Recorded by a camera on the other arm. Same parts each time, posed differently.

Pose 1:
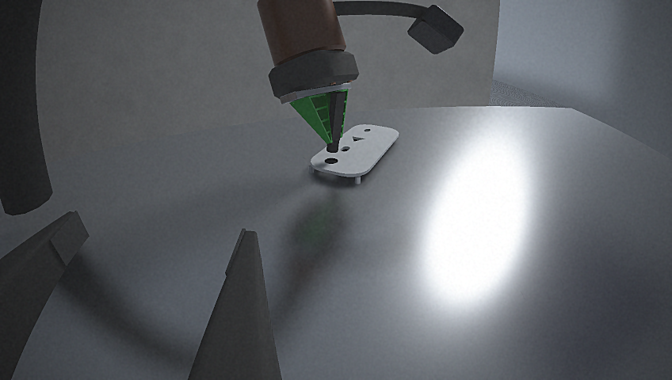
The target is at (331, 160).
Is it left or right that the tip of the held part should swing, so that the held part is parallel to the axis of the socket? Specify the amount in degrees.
right, 6°

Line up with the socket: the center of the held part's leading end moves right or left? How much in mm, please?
left, 1.0 mm
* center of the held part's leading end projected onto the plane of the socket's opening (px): (332, 160)
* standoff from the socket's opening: 9.2 mm

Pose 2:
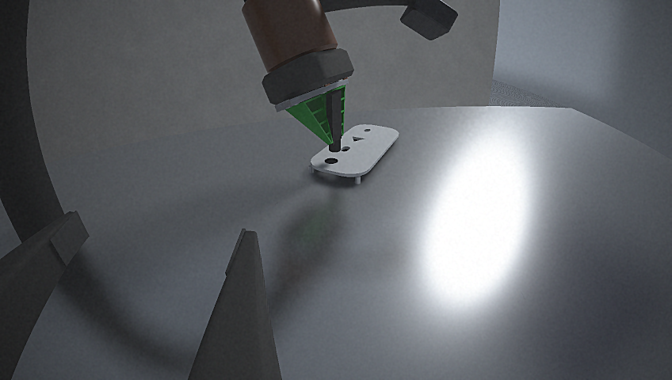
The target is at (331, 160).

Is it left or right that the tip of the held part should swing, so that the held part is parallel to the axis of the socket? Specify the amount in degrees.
left, 1°

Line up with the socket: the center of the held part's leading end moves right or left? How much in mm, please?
left, 3.4 mm
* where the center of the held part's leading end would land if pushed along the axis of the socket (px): (334, 159)
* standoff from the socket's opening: 10.0 mm

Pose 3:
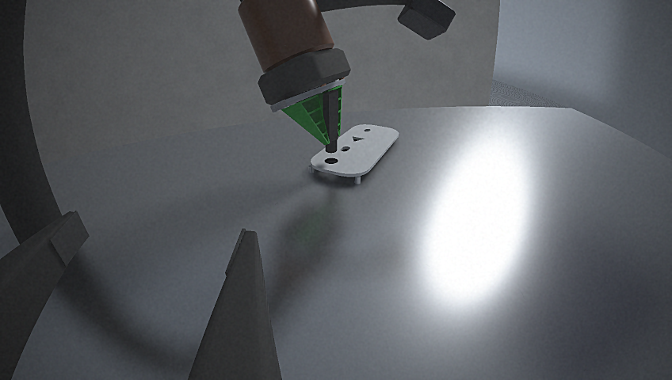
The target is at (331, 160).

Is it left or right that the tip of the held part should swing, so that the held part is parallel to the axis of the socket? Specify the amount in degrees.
0°

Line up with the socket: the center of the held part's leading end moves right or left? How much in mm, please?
0.0 mm
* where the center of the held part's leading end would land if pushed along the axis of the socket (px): (331, 160)
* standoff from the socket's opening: 10.3 mm

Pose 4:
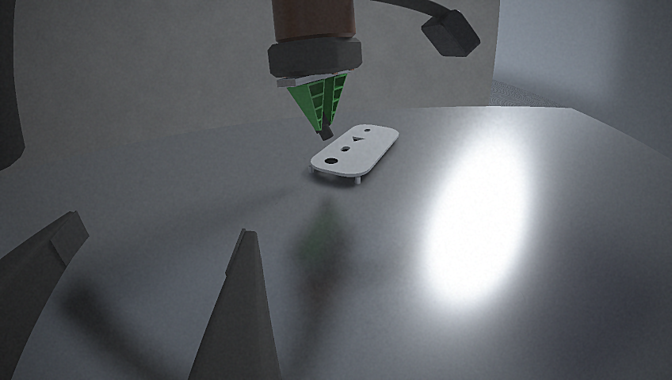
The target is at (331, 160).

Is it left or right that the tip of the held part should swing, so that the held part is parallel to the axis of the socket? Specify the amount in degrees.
left, 26°

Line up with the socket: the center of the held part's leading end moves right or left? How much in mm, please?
right, 2.5 mm
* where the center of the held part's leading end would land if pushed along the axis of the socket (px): (328, 161)
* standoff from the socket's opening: 23.5 mm

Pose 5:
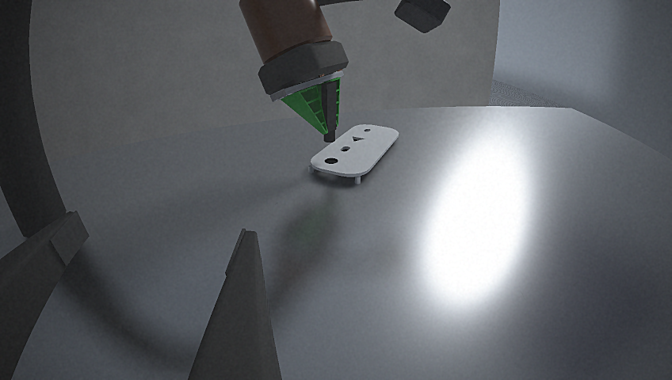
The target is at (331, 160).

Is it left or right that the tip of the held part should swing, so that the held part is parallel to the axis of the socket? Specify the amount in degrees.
0°

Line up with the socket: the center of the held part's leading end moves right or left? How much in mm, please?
right, 1.4 mm
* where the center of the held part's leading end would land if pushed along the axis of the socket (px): (329, 156)
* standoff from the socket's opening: 16.7 mm

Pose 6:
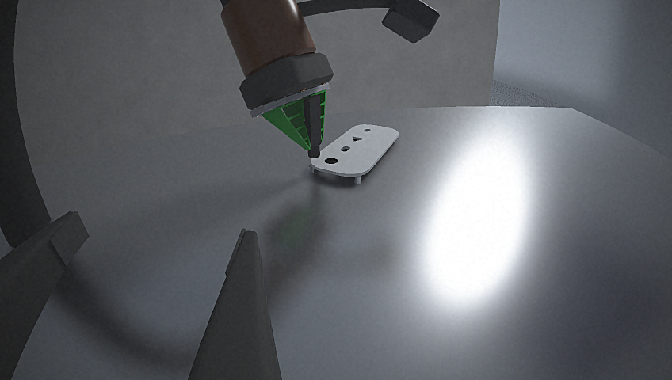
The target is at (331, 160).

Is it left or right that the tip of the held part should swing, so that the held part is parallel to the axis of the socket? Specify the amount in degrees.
0°

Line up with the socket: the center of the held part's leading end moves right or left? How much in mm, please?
right, 15.6 mm
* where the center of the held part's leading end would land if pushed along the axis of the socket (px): (314, 162)
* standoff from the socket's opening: 7.1 mm

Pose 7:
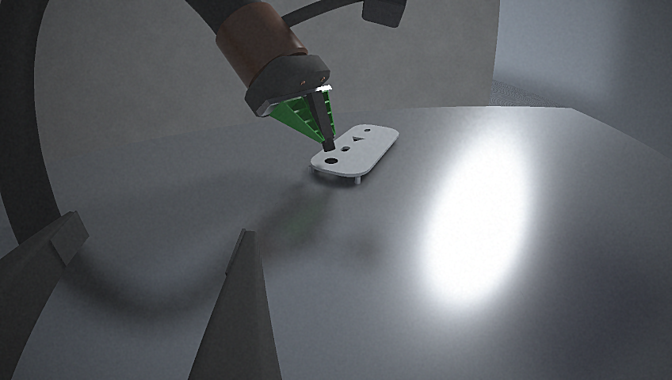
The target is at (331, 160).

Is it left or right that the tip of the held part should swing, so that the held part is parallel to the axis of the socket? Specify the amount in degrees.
left, 15°

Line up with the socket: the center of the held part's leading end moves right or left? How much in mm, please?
right, 1.1 mm
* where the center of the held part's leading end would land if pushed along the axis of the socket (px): (330, 161)
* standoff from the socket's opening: 11.7 mm
